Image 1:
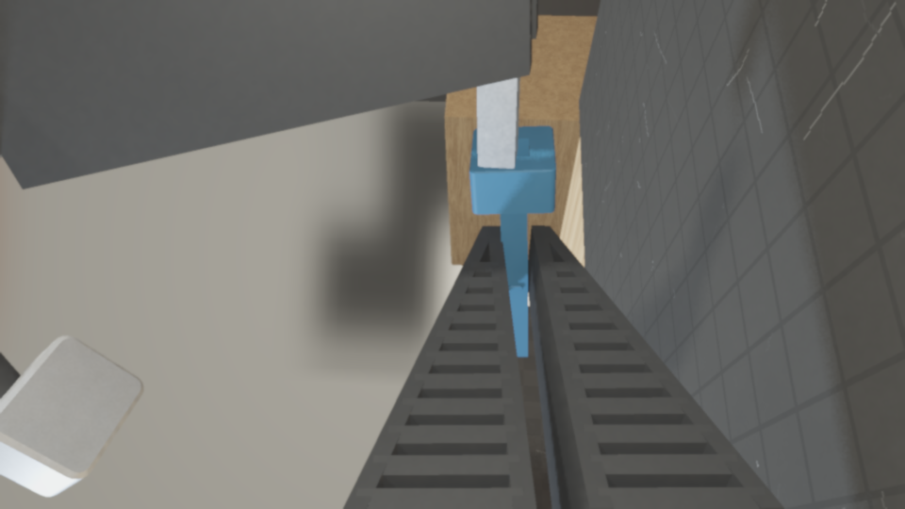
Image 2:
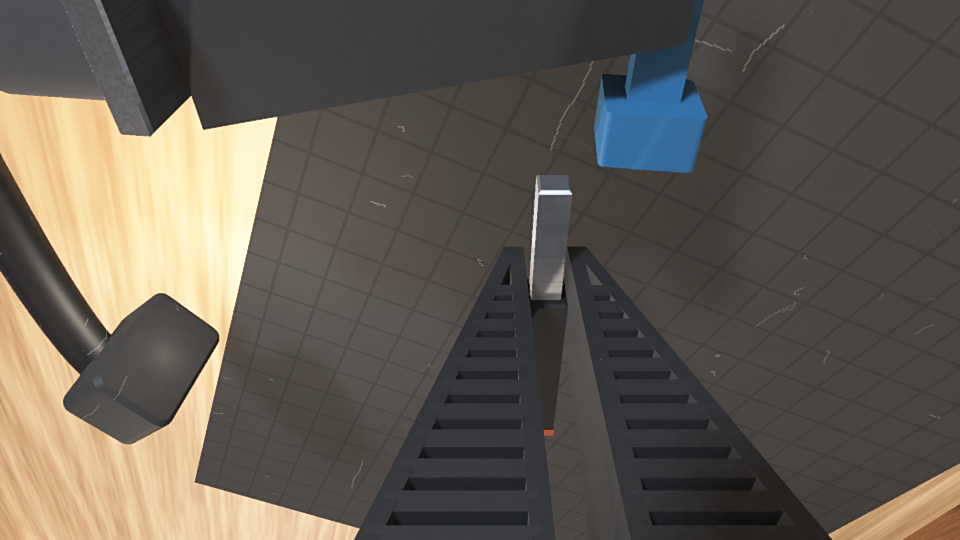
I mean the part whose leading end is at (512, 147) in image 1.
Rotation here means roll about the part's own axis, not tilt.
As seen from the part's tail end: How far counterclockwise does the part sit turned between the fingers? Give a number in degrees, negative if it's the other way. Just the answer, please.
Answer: 4
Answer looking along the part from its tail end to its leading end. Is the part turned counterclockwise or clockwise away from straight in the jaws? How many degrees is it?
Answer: counterclockwise, 4°
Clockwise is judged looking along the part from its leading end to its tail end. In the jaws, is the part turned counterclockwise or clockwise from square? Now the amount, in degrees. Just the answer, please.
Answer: clockwise, 4°
